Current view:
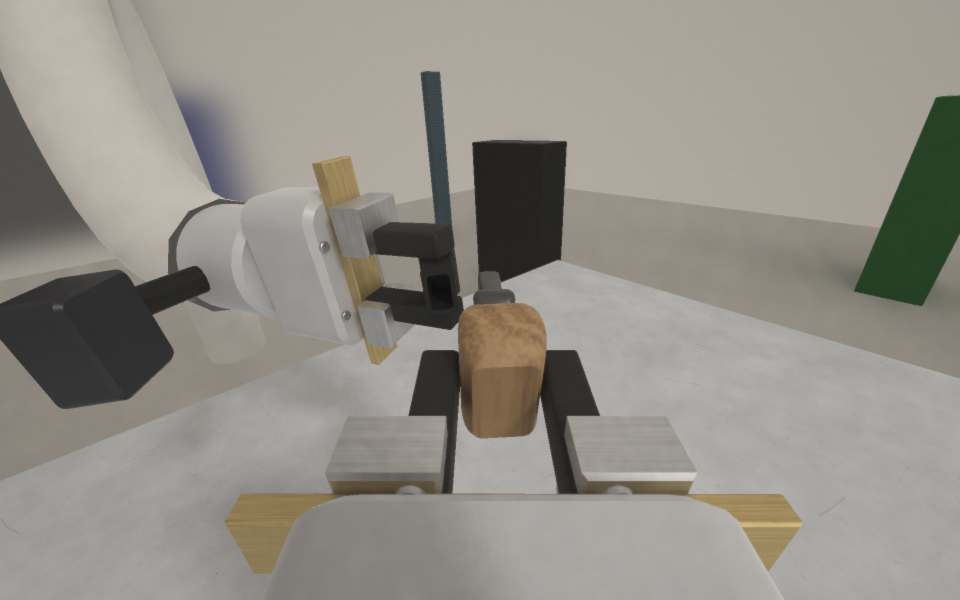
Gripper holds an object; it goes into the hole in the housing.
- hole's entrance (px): (440, 292)

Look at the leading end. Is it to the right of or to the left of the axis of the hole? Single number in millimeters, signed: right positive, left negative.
+18.9

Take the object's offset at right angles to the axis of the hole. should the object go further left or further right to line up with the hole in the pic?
further left

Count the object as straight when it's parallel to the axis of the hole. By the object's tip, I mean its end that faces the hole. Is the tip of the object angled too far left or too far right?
Too far right

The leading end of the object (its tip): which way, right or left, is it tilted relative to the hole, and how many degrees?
Right, 3.4°

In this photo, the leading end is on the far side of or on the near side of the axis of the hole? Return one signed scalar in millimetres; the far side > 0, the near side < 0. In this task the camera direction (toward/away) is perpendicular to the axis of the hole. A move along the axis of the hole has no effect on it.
-1.4

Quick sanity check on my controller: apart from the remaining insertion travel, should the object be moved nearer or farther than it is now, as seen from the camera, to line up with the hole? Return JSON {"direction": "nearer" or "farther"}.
{"direction": "farther"}
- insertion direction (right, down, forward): [-0.10, -0.46, 0.88]
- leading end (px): (487, 284)
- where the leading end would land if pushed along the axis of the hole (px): (487, 282)
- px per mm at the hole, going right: 2.5

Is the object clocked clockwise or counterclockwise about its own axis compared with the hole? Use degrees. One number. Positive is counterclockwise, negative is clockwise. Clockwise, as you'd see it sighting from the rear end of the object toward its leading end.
-5.2

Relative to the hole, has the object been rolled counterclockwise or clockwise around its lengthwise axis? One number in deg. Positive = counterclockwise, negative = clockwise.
-5.2
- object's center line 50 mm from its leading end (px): (501, 382)

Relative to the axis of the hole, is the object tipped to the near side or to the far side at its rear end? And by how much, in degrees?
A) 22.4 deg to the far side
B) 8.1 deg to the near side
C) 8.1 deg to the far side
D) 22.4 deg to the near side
C

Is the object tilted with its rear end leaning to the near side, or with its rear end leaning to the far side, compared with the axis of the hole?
far side
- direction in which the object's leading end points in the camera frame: [-0.06, -0.59, 0.81]
